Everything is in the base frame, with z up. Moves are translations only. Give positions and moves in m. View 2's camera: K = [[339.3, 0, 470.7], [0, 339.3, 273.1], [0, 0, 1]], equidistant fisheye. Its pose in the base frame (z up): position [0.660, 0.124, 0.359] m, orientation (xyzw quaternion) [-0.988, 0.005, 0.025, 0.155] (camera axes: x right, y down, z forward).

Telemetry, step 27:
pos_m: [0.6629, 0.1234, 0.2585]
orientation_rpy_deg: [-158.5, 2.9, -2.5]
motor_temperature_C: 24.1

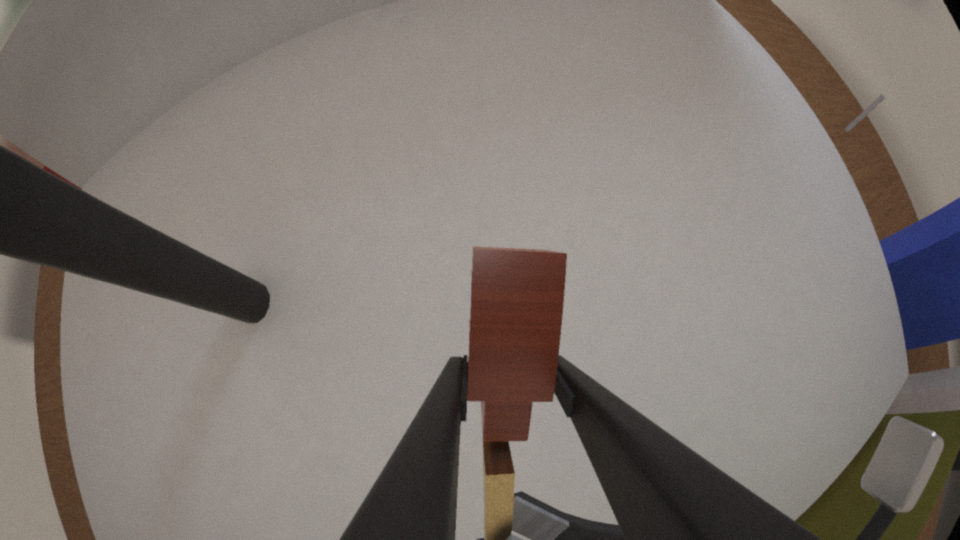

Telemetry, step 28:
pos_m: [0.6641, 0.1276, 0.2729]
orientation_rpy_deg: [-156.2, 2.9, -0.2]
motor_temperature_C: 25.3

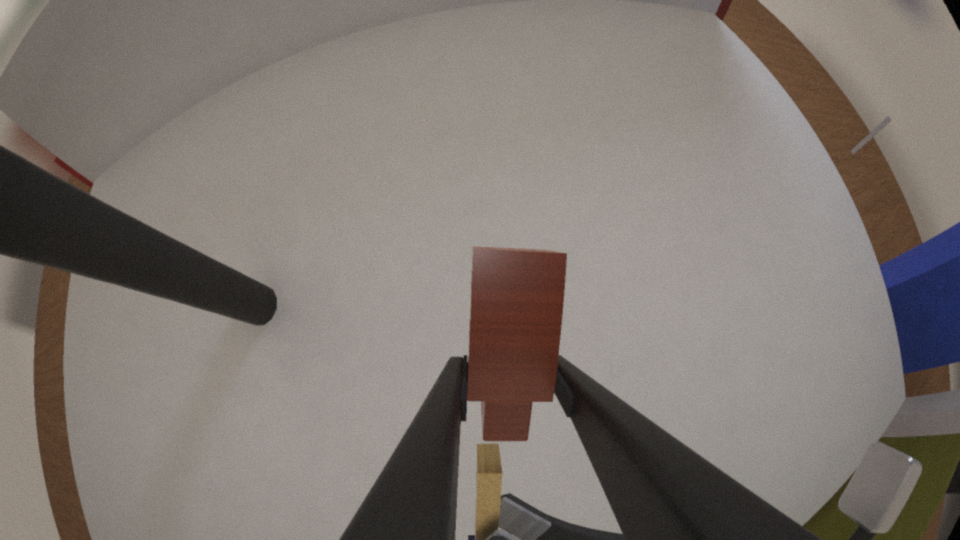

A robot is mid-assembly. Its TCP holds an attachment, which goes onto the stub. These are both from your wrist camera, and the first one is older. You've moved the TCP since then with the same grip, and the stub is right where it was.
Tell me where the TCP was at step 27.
[0.6629, 0.1234, 0.2585]
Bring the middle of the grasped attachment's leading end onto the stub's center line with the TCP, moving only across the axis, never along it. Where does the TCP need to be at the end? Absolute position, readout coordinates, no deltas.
[0.6609, 0.1278, 0.2728]
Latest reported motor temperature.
25.3 C
